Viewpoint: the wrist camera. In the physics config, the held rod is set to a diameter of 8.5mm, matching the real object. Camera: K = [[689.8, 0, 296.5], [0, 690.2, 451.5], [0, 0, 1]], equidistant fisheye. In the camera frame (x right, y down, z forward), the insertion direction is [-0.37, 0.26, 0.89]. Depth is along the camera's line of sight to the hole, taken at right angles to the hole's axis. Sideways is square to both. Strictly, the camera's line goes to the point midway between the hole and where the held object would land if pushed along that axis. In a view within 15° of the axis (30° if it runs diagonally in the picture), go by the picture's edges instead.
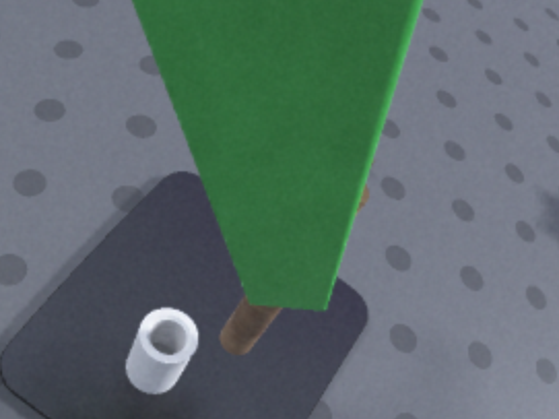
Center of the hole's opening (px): (169, 335)
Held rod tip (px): (236, 339)
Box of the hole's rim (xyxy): [150, 318, 187, 353]
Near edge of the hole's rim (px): (159, 350)
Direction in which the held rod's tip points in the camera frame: [-0.37, 0.27, 0.89]
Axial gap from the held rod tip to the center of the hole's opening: 7.2 mm
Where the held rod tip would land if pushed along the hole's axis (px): (228, 350)
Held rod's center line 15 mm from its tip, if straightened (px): (255, 312)
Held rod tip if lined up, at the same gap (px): (175, 323)
